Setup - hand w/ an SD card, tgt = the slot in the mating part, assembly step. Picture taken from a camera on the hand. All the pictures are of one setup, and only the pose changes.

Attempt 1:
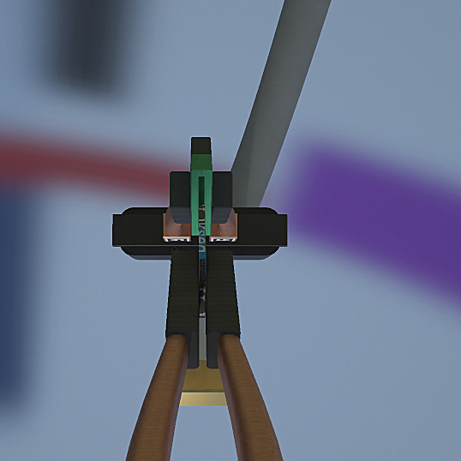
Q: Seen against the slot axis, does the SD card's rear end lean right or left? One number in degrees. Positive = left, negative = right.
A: 0
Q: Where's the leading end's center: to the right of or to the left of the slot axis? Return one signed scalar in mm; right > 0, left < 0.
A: 0.0
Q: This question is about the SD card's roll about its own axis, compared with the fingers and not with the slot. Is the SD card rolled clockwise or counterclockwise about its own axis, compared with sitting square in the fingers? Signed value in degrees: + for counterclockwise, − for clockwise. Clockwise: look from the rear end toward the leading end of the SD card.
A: 0
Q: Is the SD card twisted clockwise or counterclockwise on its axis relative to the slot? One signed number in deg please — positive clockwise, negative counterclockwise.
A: 0
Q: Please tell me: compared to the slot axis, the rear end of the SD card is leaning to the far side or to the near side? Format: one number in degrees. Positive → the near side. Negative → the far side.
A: 0
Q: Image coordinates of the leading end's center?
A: [201, 233]
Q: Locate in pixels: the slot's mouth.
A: [201, 204]
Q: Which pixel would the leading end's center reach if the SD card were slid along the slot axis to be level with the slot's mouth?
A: [201, 204]

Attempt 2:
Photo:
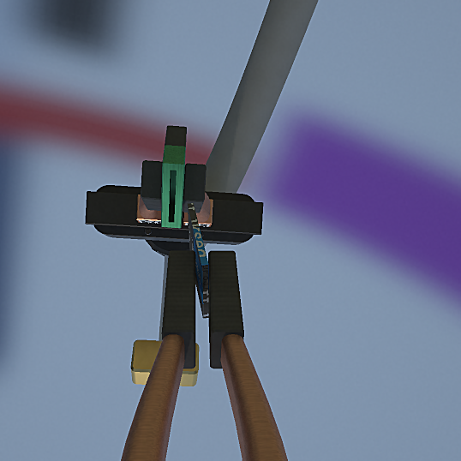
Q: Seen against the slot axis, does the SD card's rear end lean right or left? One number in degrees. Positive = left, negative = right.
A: -9
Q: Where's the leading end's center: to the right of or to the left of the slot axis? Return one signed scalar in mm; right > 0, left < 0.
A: 8.0
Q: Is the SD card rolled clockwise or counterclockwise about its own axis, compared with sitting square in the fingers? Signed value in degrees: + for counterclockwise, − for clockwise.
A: 1
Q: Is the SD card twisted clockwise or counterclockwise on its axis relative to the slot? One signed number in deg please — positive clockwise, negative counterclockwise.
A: -6
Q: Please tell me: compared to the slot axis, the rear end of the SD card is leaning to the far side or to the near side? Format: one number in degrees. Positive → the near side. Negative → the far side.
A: 0
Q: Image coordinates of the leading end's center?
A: [191, 230]
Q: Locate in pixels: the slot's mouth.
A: [172, 197]
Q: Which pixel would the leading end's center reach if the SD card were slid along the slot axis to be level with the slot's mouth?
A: [192, 197]

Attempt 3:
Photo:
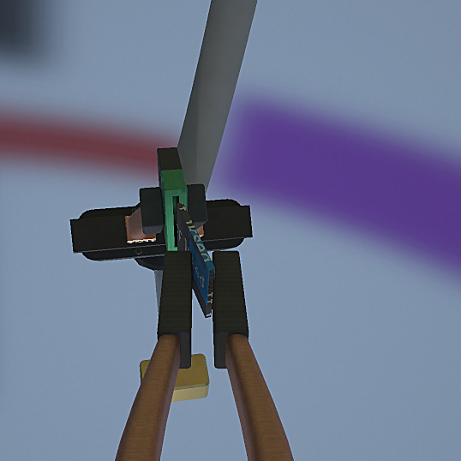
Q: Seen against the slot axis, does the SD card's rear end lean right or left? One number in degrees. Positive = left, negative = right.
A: -10
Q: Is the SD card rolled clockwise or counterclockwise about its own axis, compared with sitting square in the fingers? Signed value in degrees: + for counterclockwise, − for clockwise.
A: -2
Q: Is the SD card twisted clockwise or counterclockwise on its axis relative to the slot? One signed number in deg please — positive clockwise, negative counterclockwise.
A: 0
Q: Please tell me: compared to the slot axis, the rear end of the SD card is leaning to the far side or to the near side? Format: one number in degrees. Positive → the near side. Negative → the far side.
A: -7
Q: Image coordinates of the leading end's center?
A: [179, 228]
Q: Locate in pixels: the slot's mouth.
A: [176, 222]
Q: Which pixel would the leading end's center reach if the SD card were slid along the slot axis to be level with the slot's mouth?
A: [175, 209]

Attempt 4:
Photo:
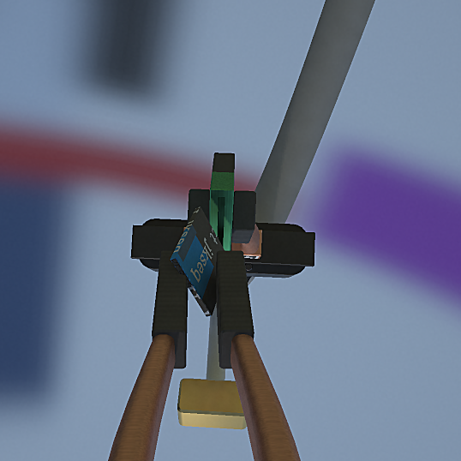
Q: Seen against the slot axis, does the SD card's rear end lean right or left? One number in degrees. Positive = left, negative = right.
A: 9
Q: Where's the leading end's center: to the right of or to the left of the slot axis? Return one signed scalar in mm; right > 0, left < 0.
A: -2.4
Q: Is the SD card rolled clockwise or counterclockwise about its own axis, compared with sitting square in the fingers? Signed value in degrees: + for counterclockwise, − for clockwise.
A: 28
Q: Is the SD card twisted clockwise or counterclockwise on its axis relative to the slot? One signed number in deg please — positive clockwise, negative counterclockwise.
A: -28
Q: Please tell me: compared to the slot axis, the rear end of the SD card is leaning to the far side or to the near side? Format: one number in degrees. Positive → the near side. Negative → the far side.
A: 0
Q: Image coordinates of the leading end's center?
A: [213, 234]
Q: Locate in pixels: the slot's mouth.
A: [220, 226]
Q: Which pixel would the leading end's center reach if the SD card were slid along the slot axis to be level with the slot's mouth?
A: [214, 226]

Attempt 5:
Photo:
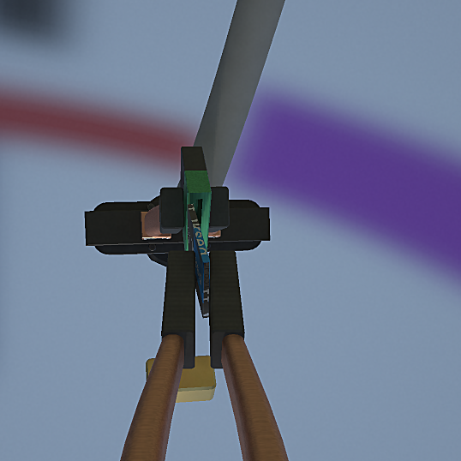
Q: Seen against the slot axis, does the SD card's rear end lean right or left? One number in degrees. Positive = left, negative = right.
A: -4
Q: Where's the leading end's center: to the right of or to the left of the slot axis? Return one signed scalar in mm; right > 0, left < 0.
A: -2.9
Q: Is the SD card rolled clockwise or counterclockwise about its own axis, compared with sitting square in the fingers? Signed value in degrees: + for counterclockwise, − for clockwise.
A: 0
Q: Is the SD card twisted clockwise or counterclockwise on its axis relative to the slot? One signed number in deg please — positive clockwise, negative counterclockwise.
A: -2
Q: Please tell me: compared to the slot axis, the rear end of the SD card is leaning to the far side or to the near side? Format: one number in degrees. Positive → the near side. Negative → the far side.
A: 2
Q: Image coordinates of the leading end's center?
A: [190, 231]
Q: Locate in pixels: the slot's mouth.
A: [197, 226]
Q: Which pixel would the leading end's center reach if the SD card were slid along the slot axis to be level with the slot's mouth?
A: [189, 225]

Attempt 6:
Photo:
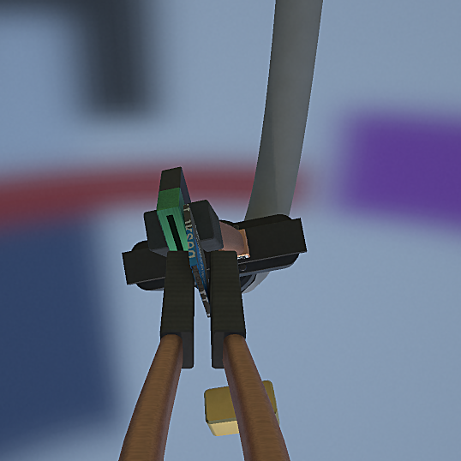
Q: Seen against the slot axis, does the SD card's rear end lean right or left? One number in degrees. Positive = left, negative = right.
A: -5
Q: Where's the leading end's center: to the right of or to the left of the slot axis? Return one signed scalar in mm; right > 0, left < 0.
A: 5.8
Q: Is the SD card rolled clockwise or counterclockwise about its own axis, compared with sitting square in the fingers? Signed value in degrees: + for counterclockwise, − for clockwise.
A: 13
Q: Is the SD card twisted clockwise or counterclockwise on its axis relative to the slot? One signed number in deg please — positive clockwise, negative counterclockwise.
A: 0
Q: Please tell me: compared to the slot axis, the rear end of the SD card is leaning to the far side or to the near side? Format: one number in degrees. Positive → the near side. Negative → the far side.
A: -4
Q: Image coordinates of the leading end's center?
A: [194, 230]
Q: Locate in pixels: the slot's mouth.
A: [178, 242]
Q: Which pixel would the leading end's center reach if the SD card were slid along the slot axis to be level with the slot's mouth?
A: [194, 228]
